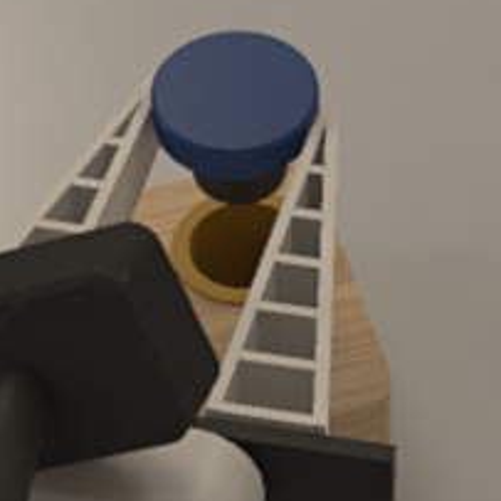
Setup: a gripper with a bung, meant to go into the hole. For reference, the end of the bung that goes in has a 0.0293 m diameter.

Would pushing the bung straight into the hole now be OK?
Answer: Yes. It's lined up and straight, so push it straight in.
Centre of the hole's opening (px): (245, 245)
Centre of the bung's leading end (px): (240, 169)
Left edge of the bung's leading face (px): (193, 172)
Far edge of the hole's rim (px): (242, 202)
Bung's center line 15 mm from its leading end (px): (237, 128)
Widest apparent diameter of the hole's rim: 113 px
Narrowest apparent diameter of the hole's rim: 86 px
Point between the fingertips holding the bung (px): (242, 116)
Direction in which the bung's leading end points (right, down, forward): [0.01, 0.58, 0.82]
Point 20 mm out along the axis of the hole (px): (241, 194)
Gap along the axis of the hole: 29.1 mm
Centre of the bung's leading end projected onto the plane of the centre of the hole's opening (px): (245, 244)
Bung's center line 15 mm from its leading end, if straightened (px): (237, 128)
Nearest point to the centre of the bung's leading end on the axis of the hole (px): (240, 169)
